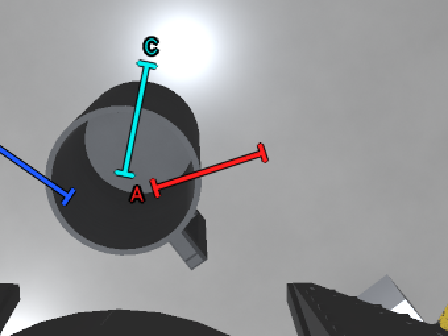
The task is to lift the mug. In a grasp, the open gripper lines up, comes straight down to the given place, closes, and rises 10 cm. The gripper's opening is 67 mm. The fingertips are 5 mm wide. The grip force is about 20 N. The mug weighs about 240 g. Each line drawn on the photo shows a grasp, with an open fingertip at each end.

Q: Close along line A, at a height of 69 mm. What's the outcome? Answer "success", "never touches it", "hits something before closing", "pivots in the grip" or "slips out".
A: success
